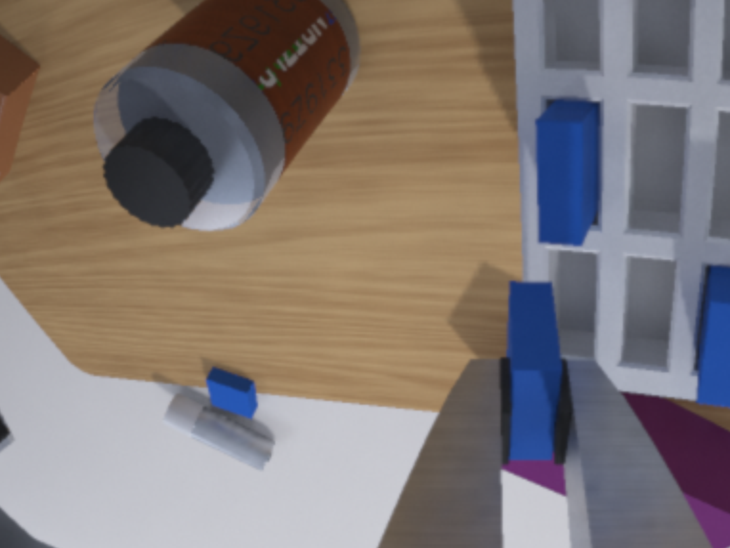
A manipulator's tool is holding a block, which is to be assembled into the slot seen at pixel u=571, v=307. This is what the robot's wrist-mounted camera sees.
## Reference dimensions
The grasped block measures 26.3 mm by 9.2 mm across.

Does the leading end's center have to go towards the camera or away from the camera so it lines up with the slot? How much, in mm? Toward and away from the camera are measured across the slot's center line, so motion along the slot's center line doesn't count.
towards, 2.7 mm
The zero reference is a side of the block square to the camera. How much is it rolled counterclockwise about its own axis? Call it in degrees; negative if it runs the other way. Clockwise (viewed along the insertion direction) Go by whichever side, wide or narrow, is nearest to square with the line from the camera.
-6
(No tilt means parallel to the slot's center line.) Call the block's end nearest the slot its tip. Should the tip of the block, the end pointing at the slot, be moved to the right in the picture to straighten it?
Yes
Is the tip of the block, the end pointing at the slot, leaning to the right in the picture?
No
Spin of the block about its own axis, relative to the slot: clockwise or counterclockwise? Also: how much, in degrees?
clockwise, 5°
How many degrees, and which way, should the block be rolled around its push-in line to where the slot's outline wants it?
5° counterclockwise.
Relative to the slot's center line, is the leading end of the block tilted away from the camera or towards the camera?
towards
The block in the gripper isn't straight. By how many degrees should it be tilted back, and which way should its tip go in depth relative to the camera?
3°, tip away from the camera
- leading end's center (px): (527, 327)
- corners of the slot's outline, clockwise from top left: (547, 250), (596, 254), (593, 360), (548, 355)
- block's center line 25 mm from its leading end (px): (532, 406)
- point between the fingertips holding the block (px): (530, 384)
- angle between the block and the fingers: 0°
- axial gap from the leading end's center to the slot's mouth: 11.9 mm
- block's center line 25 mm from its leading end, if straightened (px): (498, 389)
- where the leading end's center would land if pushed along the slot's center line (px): (539, 303)
